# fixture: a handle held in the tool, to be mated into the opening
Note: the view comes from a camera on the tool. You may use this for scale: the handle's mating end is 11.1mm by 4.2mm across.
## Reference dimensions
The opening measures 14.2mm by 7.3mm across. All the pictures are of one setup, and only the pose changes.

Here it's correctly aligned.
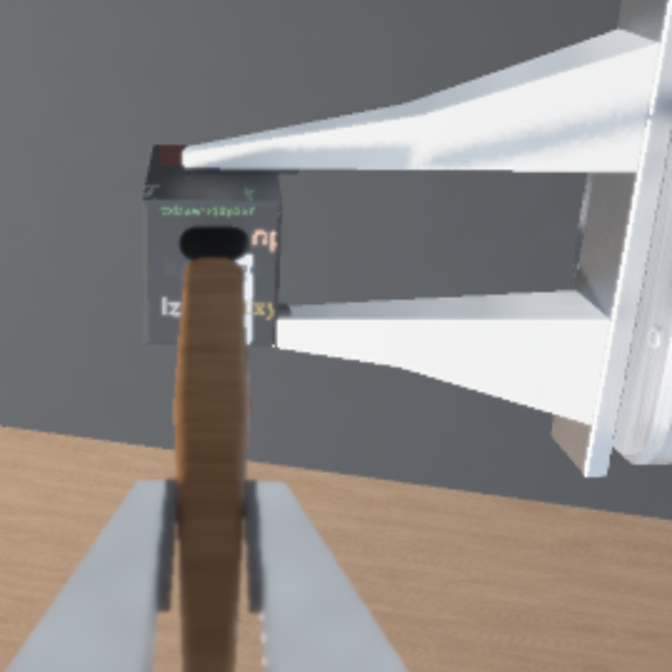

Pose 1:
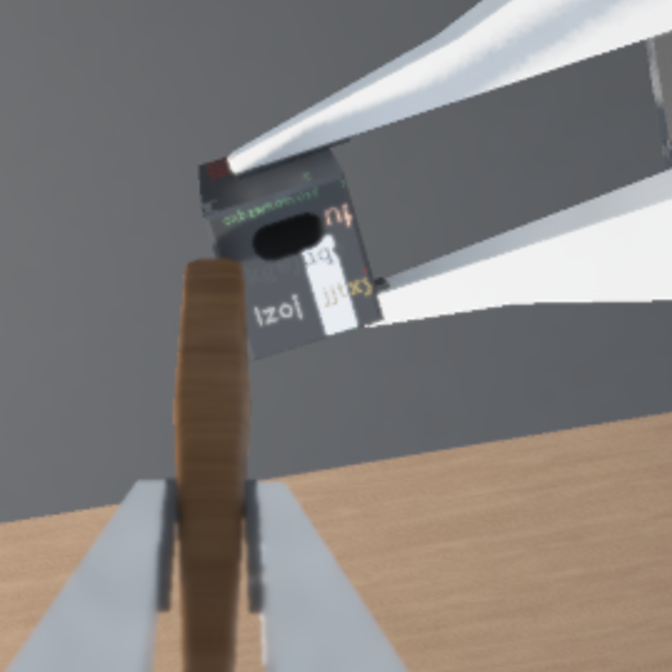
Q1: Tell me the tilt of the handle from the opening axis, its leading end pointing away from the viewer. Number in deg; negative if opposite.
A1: -2
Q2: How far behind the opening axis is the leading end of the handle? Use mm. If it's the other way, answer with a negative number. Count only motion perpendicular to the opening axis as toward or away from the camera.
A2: +2
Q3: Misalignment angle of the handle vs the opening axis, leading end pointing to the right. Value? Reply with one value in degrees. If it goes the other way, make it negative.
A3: +3
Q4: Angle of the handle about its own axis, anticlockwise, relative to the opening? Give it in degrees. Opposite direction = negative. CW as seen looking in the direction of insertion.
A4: -19
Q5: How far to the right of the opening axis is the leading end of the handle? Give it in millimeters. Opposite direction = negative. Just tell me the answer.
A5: -15
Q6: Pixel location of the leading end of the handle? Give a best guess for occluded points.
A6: (214, 264)
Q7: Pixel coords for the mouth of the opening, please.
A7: (288, 237)
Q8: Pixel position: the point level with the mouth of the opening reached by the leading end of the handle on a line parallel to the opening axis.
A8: (213, 262)

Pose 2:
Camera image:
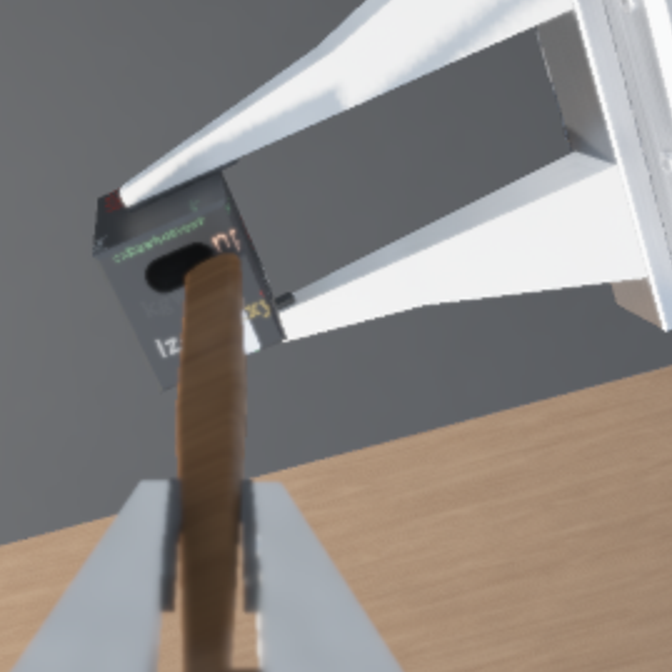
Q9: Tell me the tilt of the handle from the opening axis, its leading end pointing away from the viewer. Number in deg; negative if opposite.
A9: -1
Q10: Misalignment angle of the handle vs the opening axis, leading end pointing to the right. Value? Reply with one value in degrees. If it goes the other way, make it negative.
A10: +4
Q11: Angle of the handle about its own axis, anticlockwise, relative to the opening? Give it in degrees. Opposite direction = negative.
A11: +4
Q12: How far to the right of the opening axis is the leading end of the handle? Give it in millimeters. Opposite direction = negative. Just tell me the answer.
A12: +6
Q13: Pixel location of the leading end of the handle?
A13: (213, 264)
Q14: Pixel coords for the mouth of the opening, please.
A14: (180, 268)
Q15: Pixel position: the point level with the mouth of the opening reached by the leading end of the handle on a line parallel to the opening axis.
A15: (213, 264)

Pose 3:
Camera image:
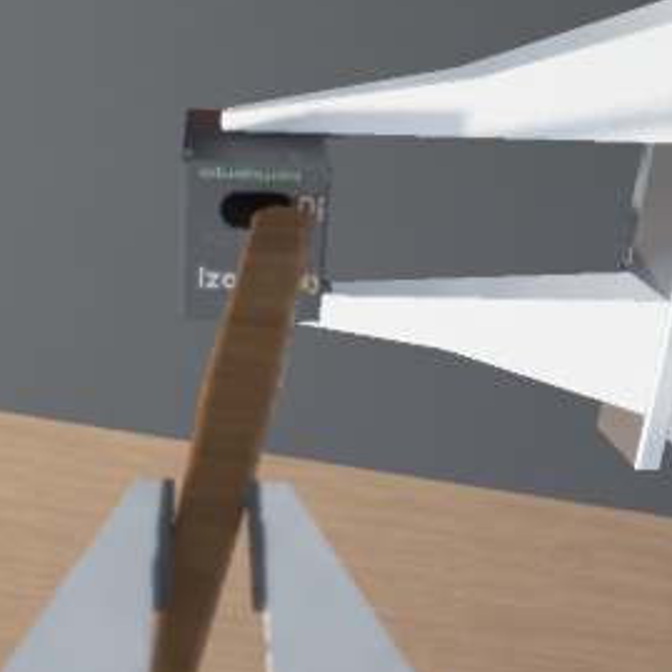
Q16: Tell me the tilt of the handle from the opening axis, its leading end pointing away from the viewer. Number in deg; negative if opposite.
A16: -6
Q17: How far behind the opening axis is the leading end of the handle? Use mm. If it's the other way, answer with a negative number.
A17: +1
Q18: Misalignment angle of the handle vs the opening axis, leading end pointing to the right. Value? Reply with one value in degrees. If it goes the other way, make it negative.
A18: +9
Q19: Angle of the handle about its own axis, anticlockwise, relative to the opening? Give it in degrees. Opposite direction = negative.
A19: +1
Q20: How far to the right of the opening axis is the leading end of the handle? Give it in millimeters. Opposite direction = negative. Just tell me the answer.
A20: +5
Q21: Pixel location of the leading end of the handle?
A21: (285, 213)
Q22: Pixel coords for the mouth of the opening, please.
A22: (257, 210)
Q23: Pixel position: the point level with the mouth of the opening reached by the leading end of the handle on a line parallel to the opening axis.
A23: (285, 212)

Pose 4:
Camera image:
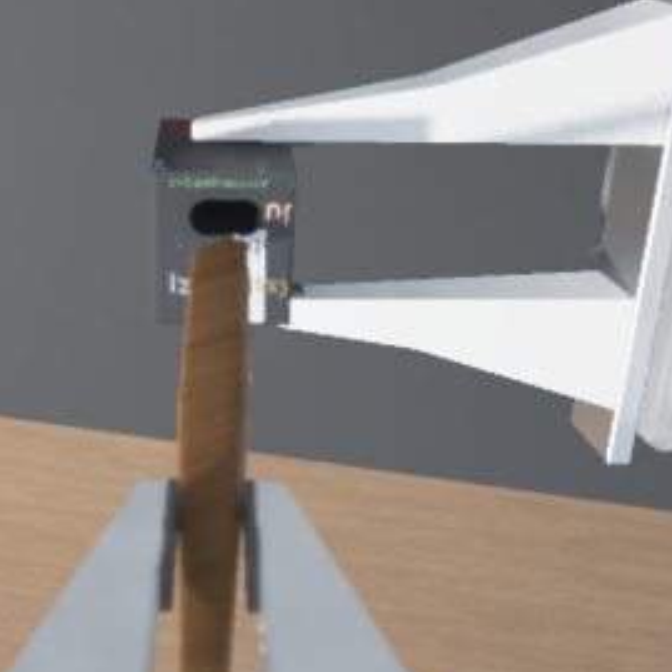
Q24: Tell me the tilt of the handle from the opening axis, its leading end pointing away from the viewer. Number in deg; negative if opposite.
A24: -2
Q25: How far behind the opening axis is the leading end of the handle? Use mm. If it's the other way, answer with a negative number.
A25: +4
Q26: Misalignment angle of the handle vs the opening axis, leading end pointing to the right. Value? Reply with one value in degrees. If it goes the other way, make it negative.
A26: +1
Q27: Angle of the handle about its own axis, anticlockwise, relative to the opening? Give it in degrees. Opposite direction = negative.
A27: +21
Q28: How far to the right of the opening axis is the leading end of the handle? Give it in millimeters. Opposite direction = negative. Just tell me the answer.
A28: -1
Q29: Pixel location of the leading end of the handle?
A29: (220, 247)
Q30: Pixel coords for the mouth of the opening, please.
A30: (225, 218)
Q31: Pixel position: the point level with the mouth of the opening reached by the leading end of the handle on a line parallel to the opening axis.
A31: (220, 238)

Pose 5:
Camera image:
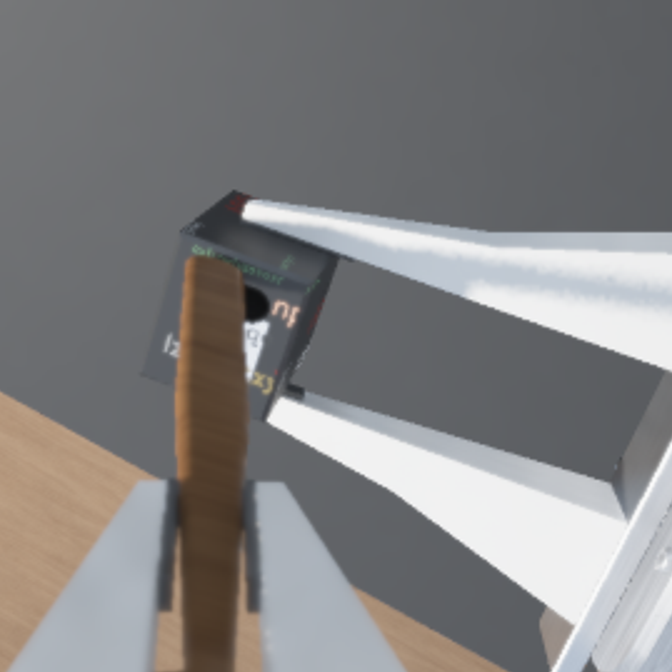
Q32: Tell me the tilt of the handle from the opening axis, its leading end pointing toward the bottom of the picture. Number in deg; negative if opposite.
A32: -5
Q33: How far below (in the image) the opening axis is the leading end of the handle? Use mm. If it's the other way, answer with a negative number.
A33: -7
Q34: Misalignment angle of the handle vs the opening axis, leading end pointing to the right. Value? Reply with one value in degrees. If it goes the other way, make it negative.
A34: -14
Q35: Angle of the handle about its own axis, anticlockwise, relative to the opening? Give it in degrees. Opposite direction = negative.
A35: -3
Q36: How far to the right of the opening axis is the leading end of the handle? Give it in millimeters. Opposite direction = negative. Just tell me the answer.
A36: -4
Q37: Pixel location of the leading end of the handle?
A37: (214, 264)
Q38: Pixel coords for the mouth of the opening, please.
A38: (234, 299)
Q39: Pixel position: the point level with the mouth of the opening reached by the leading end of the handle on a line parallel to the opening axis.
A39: (215, 263)

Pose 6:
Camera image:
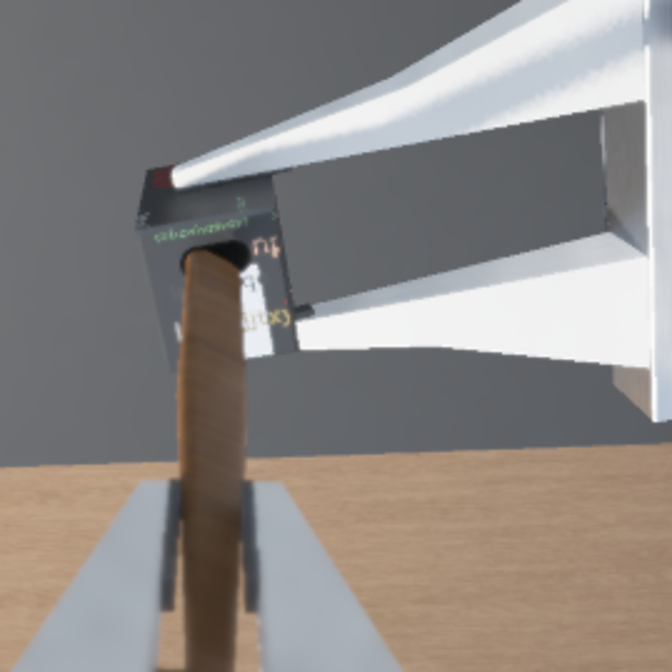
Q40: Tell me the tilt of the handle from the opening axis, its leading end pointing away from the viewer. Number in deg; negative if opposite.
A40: 0
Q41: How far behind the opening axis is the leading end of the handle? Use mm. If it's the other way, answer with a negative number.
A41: -2
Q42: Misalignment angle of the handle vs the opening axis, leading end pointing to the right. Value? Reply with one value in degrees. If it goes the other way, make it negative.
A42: 0
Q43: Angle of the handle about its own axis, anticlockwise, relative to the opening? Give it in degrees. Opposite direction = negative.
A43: -38
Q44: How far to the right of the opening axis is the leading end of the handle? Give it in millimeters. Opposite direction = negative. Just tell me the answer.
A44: 0
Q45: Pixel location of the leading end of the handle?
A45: (214, 262)
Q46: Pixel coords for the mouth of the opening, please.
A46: (215, 261)
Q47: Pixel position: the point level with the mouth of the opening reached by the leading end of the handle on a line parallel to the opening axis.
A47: (214, 253)

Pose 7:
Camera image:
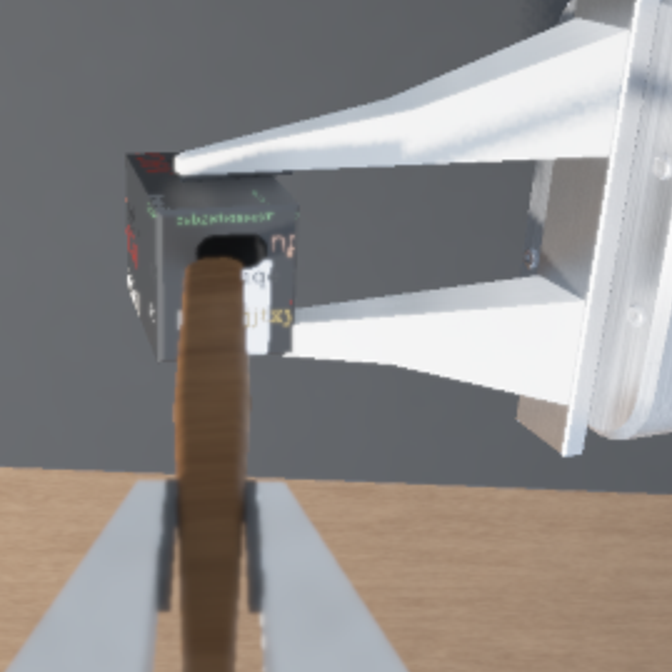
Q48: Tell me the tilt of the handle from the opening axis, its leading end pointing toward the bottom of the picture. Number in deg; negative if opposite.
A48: 0
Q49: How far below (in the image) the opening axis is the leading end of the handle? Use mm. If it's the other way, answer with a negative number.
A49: +2
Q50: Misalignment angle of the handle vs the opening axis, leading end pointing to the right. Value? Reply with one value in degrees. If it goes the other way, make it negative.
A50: +12
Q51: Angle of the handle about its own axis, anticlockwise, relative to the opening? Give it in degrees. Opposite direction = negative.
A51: +6
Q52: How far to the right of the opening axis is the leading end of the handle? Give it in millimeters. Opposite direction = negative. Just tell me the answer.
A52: -4
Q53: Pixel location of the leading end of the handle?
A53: (214, 264)
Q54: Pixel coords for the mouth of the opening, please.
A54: (231, 252)
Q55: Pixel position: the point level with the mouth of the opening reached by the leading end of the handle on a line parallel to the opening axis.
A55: (212, 261)
